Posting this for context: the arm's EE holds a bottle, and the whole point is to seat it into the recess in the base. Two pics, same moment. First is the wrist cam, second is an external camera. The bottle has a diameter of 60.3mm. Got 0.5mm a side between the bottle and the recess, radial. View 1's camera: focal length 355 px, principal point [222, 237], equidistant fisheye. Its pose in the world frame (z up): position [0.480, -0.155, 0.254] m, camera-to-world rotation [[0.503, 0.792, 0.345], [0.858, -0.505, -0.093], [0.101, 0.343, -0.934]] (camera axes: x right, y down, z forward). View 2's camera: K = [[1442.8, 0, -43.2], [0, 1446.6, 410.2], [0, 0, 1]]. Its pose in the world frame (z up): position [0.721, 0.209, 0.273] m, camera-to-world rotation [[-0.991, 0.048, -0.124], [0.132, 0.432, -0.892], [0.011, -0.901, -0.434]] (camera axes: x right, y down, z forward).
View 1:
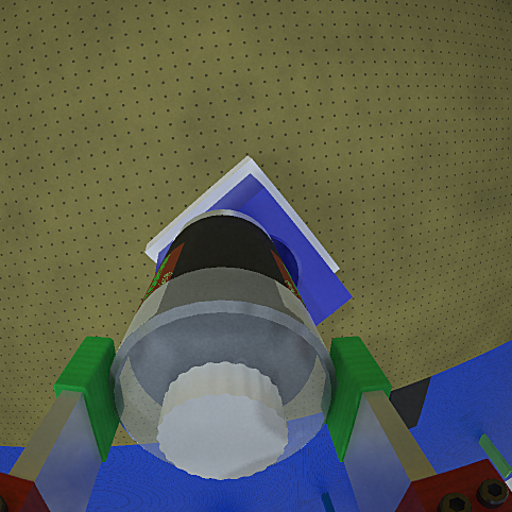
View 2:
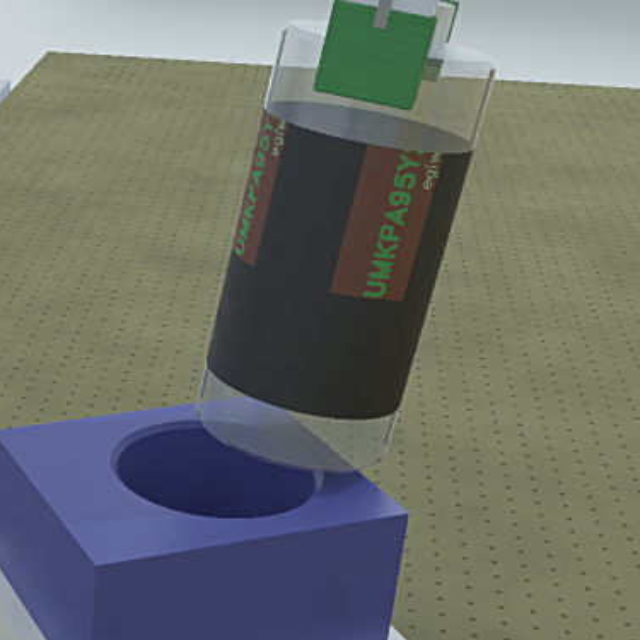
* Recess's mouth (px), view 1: [251, 282]
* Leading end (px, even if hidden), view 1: [222, 261]
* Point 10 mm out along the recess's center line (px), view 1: [254, 290]
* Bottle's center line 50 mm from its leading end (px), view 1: [222, 296]
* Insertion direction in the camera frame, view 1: [-0.10, -0.34, 0.93]
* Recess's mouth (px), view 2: [215, 466]
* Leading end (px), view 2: [288, 433]
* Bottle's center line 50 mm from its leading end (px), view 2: [327, 283]
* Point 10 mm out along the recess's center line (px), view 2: [218, 437]
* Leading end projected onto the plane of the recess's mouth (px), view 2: [286, 451]
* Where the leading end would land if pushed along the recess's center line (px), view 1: [221, 256]
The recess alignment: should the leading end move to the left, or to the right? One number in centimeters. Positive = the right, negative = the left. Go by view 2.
-2.11
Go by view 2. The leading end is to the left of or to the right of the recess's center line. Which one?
Right
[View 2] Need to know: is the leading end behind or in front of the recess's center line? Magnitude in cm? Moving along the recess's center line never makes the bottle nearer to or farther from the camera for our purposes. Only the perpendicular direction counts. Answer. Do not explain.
Behind, 1.54 cm
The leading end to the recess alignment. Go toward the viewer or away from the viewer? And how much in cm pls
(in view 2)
Toward, 1.54 cm
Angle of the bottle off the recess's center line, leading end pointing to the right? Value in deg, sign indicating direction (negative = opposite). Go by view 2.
-7
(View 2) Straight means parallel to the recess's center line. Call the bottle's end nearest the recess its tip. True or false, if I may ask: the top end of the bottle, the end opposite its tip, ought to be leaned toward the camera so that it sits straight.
True
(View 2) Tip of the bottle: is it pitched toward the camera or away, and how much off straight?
Toward, 5°
